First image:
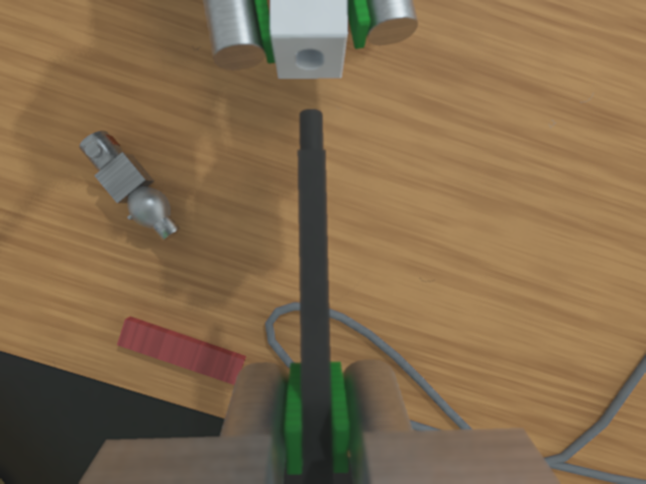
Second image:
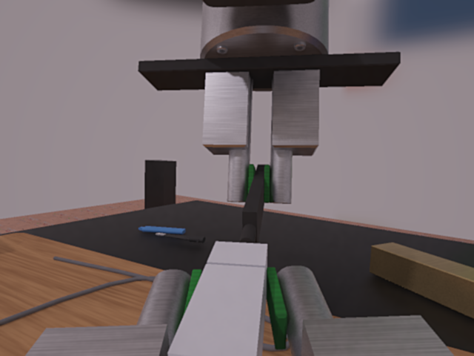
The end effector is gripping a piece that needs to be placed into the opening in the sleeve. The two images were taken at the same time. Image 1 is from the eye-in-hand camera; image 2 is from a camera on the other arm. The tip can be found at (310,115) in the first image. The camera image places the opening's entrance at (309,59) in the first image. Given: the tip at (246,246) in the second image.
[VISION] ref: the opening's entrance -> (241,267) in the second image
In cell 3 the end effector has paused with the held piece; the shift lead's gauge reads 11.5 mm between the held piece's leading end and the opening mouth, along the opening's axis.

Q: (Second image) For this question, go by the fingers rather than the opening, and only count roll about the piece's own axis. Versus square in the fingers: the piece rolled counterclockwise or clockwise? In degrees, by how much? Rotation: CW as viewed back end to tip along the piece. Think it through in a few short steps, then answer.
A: Across its tip, its midline runs from (239,245) to (253,246)
Square in the fingers, that would run from (239,245) to (253,246)
So it's rolled about 0°
Answer: 0°

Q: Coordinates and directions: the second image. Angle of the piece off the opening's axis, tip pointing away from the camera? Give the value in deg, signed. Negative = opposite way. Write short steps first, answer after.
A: Tip at (246,246)
50 mm back along its center line: (258,193)
If it were straight, that would be at (258,192)
The difference has a component of 0.2 px away from the camera
At about 2.02 px/mm, that's 0.2 / 2.02 = 0.1 mm
Its back end leans asin(0.1 / 50) = 0° that way
Answer: 0
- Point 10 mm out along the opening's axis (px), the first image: (310,108)
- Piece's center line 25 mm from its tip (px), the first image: (313,242)
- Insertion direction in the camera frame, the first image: [-0.02, -0.99, 0.11]
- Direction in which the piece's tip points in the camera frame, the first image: [-0.02, -0.99, 0.11]
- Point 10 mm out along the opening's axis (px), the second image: (246,248)
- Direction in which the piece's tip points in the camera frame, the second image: [-0.14, 0.28, -0.95]
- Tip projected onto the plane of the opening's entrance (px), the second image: (241,267)
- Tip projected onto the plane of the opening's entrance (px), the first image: (309,59)

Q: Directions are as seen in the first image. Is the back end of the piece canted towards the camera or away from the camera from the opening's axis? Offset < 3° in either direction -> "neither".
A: neither
